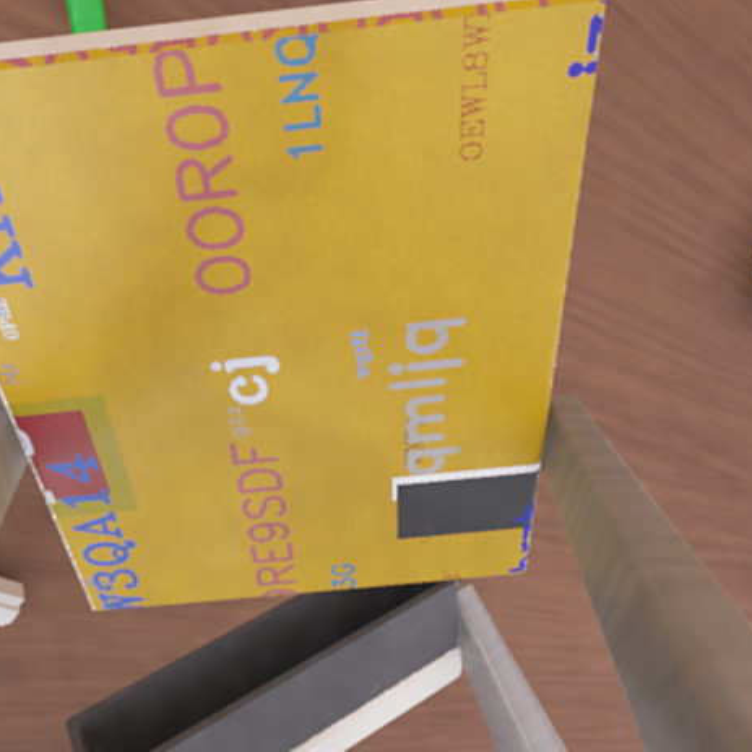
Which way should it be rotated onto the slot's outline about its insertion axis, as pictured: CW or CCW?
CCW
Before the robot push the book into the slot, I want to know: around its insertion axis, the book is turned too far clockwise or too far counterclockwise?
Too far clockwise
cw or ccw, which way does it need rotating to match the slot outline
ccw
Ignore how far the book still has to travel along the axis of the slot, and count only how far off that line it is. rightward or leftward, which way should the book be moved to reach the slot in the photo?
leftward
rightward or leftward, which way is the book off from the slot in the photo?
rightward
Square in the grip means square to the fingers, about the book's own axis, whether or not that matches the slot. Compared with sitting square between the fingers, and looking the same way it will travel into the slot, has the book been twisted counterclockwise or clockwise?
counterclockwise
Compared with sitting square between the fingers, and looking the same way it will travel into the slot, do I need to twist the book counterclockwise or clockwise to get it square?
clockwise
